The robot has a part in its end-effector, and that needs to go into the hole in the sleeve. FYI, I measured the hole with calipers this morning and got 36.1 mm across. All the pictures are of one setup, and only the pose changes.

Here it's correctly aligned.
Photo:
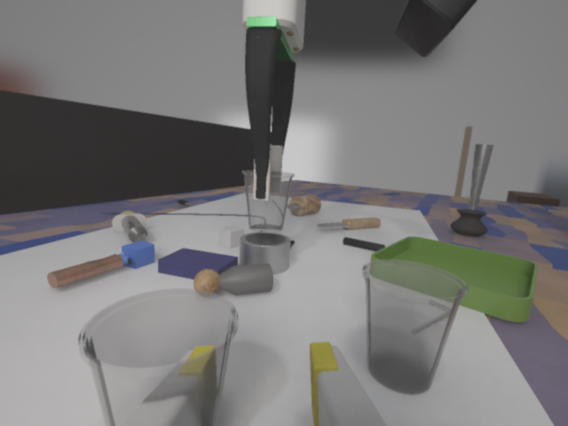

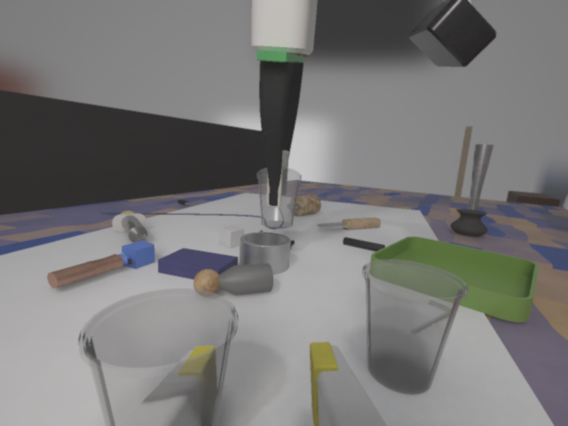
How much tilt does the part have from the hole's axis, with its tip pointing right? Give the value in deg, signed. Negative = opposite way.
0
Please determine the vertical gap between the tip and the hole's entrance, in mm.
9
